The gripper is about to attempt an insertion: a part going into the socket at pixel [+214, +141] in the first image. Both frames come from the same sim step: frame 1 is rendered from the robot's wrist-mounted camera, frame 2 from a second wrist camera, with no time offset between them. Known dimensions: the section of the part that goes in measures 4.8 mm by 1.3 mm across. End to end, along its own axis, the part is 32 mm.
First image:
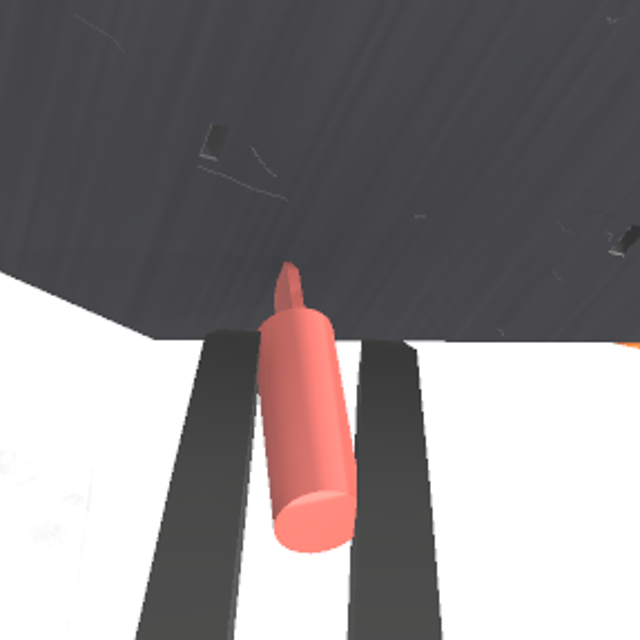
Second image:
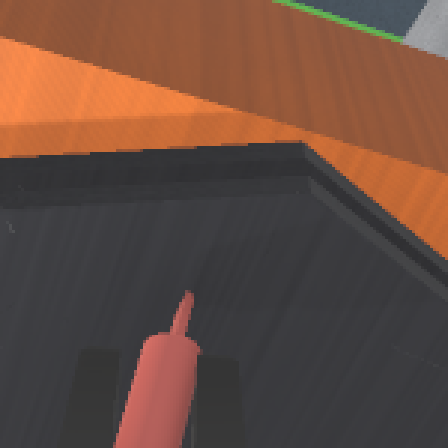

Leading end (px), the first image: (284, 272)
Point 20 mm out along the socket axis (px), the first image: (188, 325)
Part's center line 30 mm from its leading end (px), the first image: (316, 503)
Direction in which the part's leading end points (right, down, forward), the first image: [-0.12, -0.64, 0.76]
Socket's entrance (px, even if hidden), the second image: (223, 405)
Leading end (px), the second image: (186, 297)
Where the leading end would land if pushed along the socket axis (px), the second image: (187, 295)
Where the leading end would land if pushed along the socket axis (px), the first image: (284, 267)
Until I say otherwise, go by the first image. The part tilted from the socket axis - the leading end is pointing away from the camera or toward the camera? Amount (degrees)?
Away, 14 degrees
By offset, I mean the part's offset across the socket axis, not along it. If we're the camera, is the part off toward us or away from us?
away from us
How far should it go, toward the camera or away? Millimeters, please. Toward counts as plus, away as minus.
+20 mm
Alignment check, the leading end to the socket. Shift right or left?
Left
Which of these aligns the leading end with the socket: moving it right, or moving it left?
Left
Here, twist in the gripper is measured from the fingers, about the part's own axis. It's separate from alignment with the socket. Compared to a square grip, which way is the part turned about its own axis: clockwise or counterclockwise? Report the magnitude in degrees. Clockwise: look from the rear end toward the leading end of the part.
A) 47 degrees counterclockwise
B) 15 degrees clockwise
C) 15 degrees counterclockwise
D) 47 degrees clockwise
B
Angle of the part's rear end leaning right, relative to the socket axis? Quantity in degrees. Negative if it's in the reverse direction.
+9
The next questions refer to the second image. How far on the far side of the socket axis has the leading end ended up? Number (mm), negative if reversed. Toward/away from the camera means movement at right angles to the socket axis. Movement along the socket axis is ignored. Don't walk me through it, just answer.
-21
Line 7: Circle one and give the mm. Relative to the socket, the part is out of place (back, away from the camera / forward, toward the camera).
Forward, toward the camera, 21 mm
